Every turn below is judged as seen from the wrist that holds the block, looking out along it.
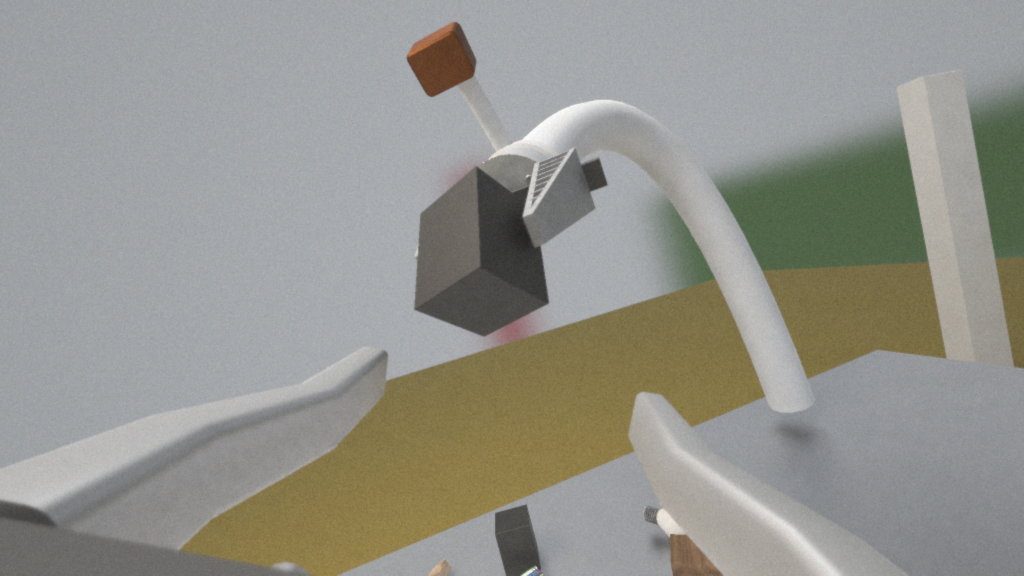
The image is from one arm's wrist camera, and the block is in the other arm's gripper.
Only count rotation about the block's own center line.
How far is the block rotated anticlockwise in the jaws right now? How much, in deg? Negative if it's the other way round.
-19.6

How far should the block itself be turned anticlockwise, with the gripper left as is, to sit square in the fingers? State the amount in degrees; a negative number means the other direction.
19.6
